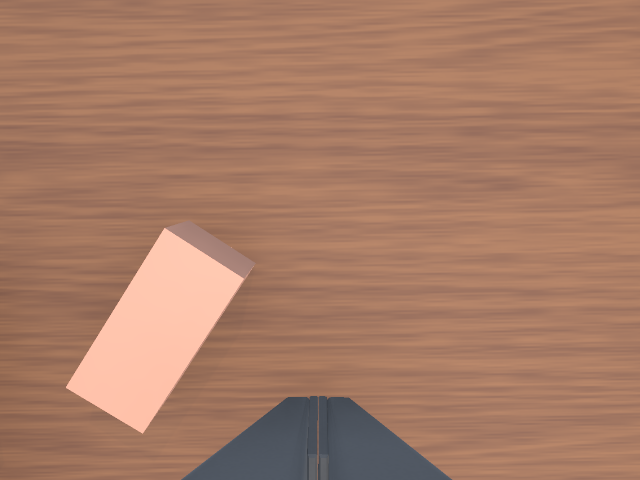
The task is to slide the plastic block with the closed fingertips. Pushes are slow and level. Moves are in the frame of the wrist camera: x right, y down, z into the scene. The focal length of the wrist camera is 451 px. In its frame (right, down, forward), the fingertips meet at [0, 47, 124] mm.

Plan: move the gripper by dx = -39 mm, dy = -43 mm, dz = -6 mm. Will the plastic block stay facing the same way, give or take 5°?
No

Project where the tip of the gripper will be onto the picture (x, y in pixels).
[169, 253]

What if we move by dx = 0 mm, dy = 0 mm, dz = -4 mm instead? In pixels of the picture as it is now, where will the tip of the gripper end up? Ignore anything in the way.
[318, 415]
